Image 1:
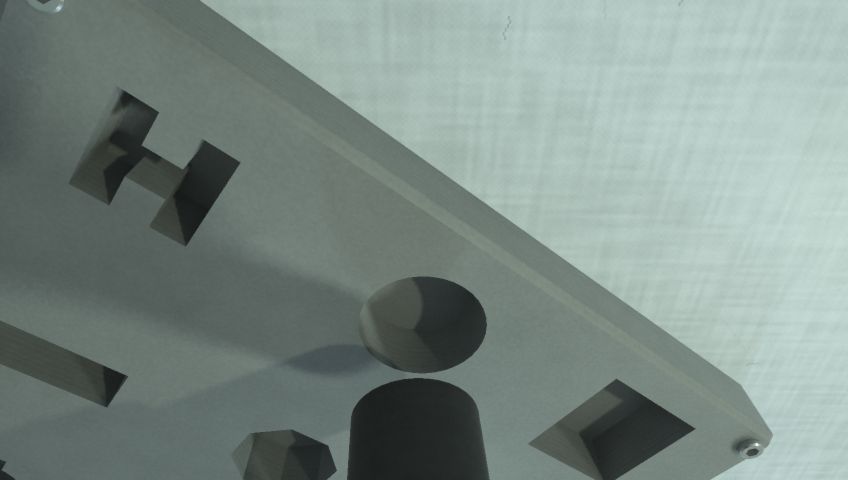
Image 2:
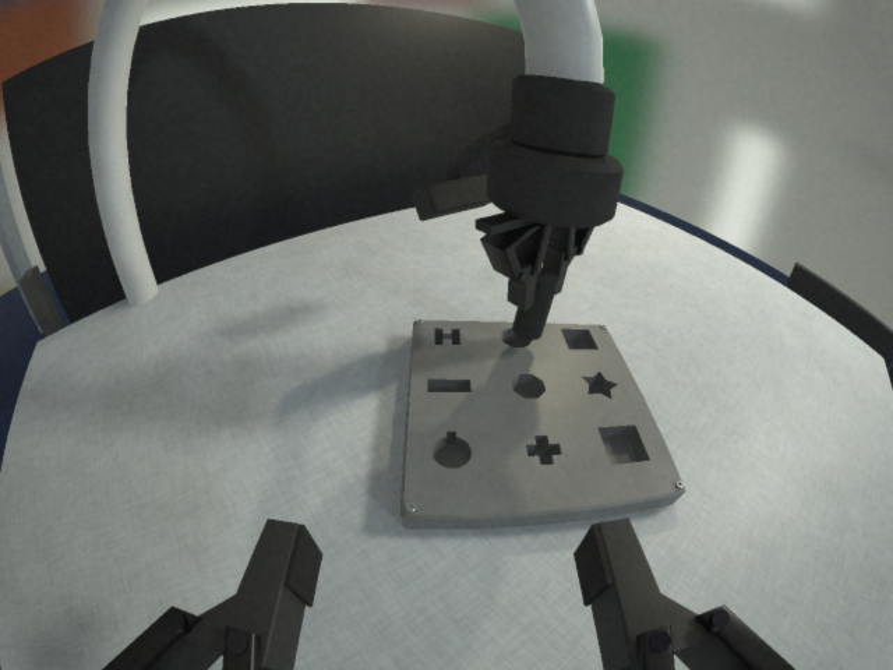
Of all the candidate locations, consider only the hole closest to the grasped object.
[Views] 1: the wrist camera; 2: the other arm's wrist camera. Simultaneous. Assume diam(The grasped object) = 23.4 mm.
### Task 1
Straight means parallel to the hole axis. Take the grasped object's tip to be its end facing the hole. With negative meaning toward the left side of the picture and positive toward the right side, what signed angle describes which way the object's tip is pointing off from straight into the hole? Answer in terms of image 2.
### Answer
-3°
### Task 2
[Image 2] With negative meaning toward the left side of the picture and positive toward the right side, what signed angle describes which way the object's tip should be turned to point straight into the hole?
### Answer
+3°
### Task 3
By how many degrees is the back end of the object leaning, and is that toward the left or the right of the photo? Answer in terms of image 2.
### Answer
3°, toward the right.
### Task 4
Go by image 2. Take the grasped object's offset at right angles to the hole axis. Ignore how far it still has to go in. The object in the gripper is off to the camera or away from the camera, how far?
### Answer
To the camera, 6.8 mm.
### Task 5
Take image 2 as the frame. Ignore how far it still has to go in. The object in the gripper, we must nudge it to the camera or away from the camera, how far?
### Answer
Away from the camera, 6.8 mm.
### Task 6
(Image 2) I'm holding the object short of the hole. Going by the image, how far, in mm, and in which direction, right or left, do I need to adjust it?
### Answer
7.2 mm, left
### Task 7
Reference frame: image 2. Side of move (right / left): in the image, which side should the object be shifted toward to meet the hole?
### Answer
Left
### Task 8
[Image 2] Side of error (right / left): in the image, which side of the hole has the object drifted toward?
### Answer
Right
